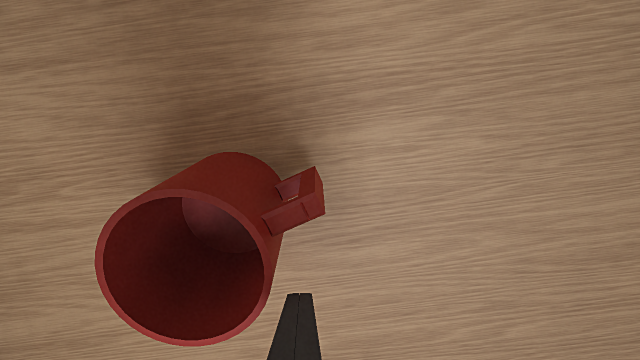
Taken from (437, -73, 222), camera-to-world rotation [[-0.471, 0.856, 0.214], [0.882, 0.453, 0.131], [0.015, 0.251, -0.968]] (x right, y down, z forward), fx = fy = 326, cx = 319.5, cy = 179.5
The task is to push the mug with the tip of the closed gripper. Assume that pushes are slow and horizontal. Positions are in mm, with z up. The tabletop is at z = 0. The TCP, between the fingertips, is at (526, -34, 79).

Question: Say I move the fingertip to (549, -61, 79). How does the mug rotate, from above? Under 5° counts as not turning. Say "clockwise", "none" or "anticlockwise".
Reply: clockwise

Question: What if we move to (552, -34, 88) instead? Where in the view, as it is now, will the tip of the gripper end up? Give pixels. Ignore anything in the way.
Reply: (274, 349)

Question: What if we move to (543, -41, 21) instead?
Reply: (283, 261)

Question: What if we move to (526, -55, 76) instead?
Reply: (262, 274)

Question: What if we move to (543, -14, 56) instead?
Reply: (317, 309)
